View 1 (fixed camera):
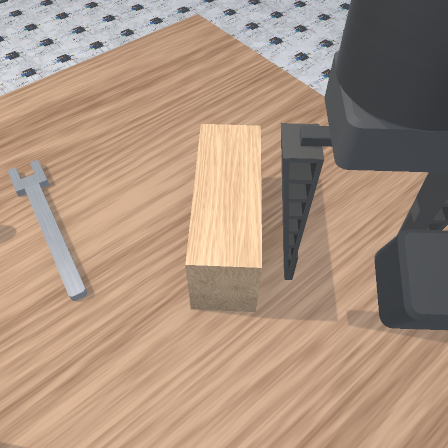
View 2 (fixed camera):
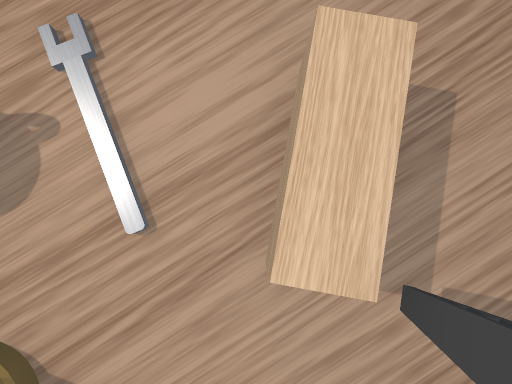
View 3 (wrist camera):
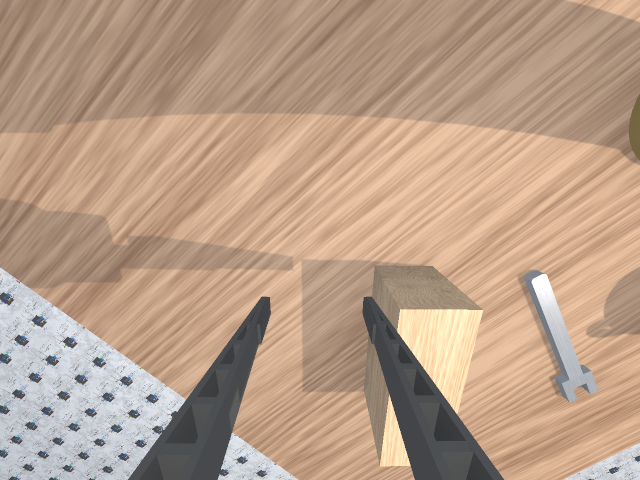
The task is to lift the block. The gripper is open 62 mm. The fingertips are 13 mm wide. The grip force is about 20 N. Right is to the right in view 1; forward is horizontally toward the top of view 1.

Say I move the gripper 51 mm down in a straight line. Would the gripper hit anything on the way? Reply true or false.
false
